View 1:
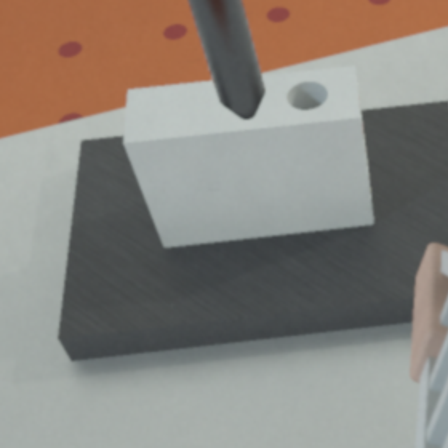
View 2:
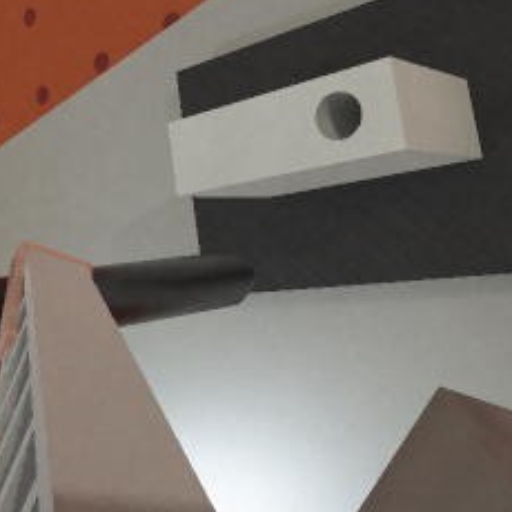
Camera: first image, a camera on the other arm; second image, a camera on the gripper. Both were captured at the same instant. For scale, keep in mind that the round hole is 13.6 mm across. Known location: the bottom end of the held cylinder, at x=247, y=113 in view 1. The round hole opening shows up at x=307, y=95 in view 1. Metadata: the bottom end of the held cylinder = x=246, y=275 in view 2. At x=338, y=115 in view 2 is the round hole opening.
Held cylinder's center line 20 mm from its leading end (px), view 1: x=232, y=59
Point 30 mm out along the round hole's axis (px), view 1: x=294, y=21
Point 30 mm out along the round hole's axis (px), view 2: x=277, y=105
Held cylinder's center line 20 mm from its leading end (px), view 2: x=195, y=283
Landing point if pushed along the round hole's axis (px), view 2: x=314, y=268
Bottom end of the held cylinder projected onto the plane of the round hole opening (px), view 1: x=266, y=192
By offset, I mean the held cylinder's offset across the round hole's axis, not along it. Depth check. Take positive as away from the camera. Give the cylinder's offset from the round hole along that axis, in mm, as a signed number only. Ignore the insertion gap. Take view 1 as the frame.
-38.4
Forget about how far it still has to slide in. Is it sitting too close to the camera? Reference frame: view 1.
Yes
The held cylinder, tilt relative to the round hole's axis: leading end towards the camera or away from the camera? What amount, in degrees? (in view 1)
1.4 degrees away
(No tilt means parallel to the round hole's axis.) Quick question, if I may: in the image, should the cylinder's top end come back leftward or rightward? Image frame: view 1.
It should come back 1.5° rightward.
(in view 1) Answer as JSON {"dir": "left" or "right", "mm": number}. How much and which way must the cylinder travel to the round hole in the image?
{"dir": "right", "mm": 18.5}
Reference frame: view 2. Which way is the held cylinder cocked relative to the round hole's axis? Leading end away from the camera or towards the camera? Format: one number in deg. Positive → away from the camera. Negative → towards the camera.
-1.0
